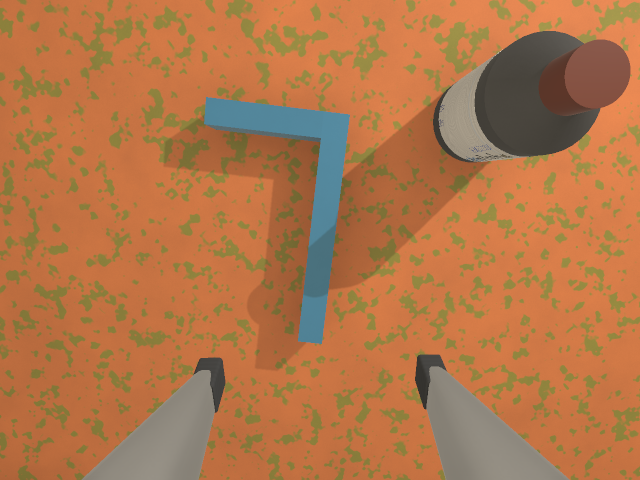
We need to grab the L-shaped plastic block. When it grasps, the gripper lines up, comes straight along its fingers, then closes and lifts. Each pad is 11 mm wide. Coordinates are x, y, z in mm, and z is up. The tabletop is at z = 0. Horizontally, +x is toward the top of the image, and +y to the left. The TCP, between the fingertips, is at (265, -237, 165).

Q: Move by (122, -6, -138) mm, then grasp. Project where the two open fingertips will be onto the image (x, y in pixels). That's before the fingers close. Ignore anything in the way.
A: (272, 111) and (383, 110)

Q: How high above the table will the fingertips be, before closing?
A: 27 mm

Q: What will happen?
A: A finger hits the L-shaped plastic block on the way in.

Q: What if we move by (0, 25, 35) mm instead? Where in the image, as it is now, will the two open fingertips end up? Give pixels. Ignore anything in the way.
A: (120, 421) and (362, 417)

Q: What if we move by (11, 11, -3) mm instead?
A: (198, 342) and (388, 339)
